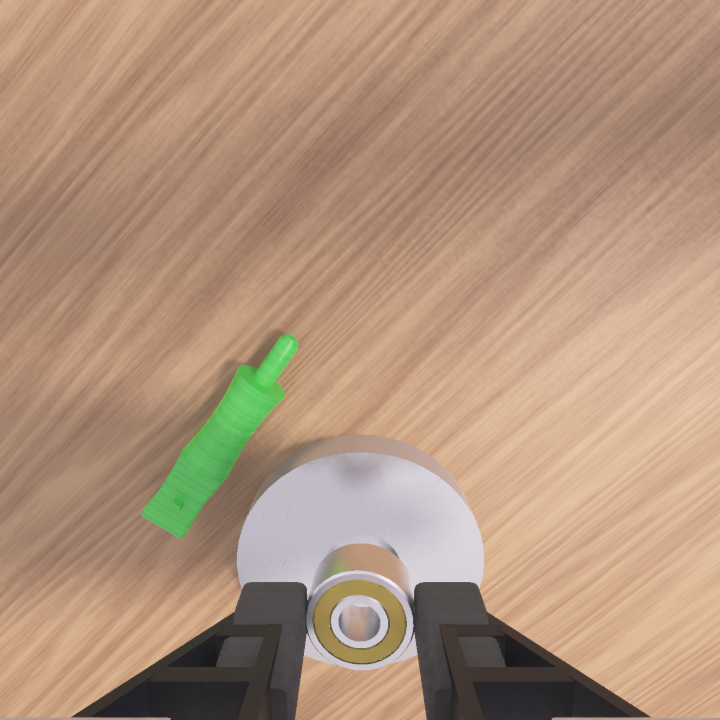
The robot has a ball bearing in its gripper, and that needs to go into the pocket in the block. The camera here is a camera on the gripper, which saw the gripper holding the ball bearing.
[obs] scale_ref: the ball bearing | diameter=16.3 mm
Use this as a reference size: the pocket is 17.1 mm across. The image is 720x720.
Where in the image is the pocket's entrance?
(362, 569)

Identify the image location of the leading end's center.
(362, 589)

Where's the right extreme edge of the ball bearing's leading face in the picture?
(413, 591)

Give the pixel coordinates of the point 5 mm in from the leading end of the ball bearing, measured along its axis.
(360, 610)

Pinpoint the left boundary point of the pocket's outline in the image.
(322, 570)

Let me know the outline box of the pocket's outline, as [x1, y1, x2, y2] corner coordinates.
[322, 535, 401, 603]

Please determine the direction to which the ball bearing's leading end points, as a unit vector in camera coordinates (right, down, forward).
[0.06, -0.17, 0.98]

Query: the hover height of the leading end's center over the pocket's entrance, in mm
25.0

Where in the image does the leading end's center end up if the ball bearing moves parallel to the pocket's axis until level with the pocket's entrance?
(361, 507)

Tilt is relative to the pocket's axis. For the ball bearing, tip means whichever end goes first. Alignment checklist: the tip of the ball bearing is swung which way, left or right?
right

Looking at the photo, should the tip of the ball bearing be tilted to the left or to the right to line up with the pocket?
To the left.

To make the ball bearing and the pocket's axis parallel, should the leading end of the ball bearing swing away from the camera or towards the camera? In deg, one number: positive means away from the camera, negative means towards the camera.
-4.8

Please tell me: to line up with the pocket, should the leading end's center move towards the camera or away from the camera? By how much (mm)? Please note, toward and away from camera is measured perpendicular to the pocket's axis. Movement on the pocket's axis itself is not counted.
15.1 mm away
